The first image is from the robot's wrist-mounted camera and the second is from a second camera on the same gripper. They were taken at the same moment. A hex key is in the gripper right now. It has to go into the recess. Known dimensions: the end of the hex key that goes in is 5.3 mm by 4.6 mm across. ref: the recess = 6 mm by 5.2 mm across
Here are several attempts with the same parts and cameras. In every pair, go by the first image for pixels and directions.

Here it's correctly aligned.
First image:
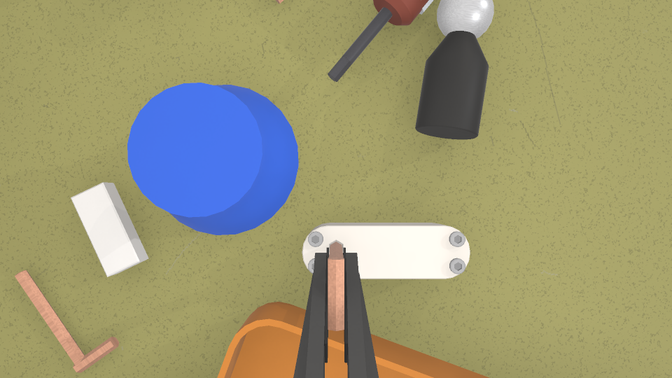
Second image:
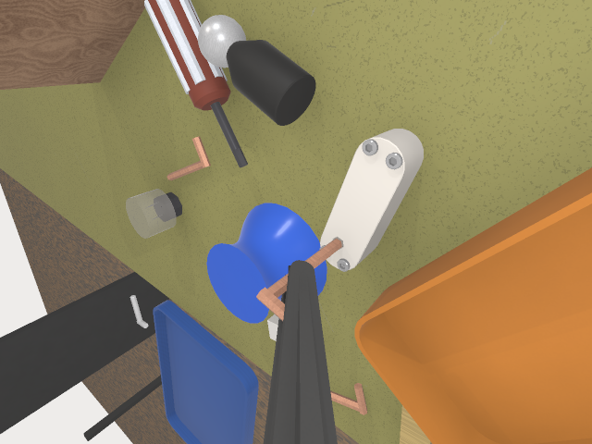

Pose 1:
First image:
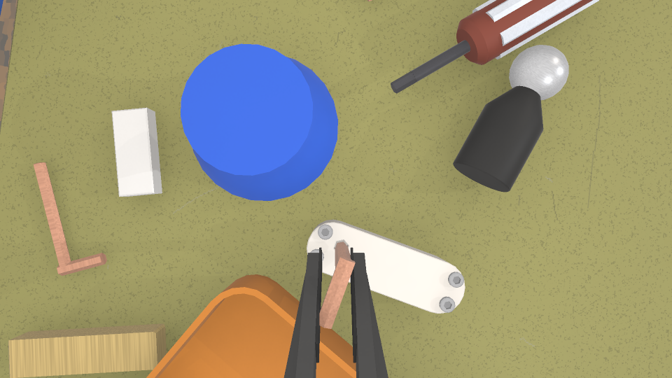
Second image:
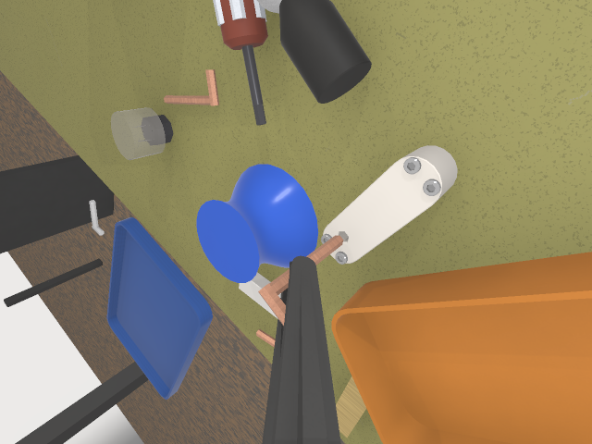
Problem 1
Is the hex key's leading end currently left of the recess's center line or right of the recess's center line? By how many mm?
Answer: 0.0 mm
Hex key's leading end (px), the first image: [341, 247]
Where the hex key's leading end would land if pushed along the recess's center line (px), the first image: [341, 246]

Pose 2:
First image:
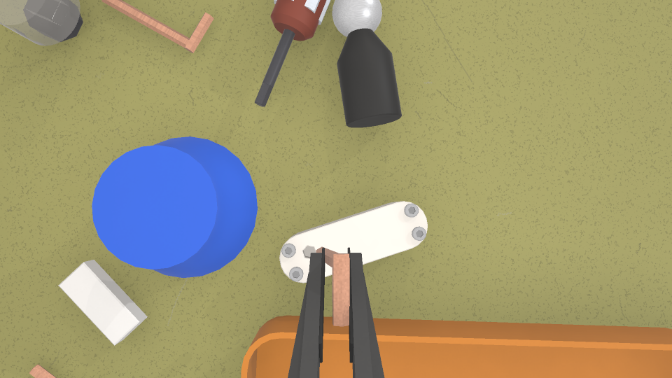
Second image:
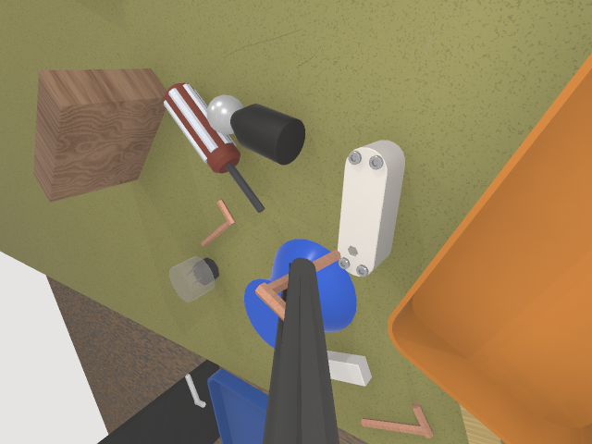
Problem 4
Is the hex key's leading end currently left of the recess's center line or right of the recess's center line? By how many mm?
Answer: Right, 5.6 mm
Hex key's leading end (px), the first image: [321, 253]
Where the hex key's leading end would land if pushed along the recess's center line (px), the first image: [322, 249]

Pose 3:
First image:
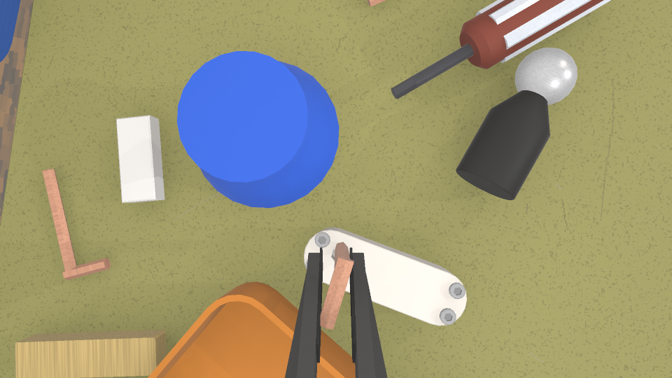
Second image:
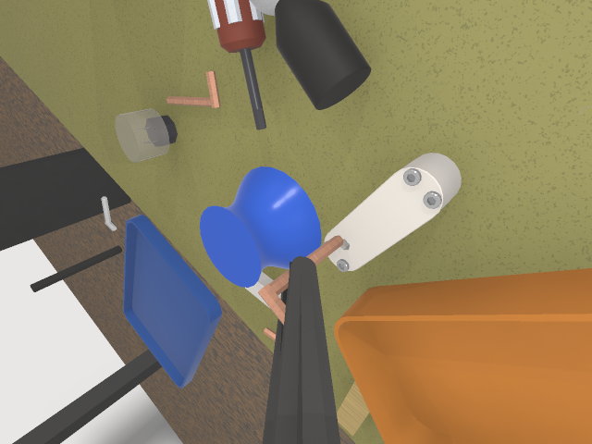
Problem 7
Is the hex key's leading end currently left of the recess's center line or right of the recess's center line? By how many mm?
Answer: Right, 1.1 mm
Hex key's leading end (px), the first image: [341, 248]
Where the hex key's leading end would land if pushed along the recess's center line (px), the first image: [341, 248]

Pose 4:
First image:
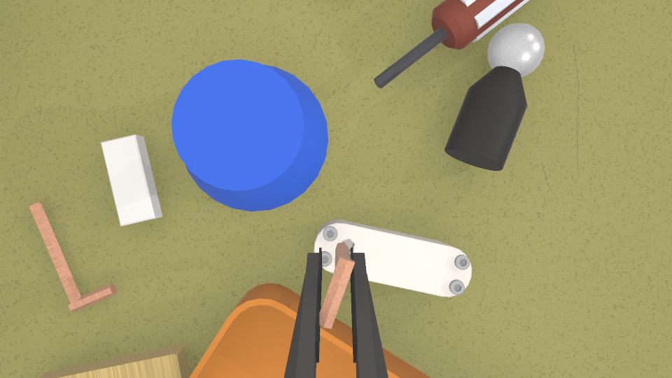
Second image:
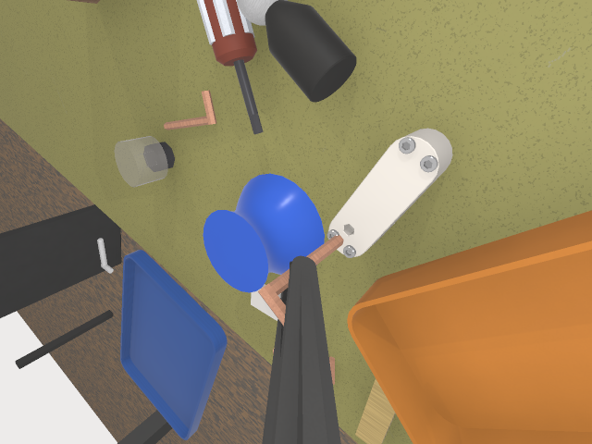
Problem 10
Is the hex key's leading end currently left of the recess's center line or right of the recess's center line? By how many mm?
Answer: Left, 2.7 mm
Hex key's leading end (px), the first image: [341, 248]
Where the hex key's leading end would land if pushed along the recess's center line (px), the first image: [341, 245]
